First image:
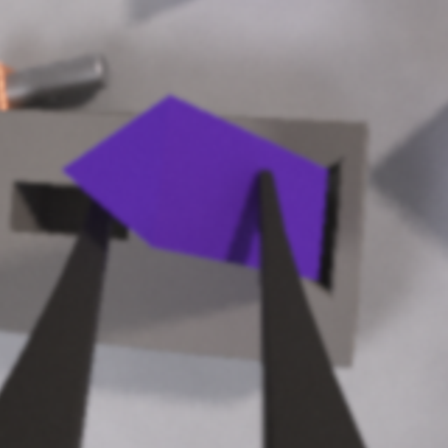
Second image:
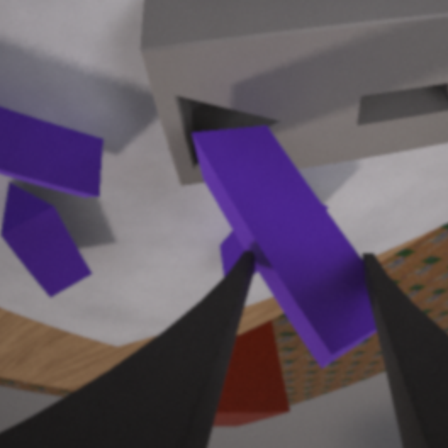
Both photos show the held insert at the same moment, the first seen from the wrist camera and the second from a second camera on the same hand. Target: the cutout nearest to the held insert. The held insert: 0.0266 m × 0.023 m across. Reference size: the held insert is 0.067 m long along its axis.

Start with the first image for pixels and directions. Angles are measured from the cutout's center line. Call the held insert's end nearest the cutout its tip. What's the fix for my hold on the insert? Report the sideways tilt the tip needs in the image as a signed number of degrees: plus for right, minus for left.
-20.3°
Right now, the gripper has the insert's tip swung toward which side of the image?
Right
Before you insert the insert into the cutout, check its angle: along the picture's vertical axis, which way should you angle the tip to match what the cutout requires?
Up
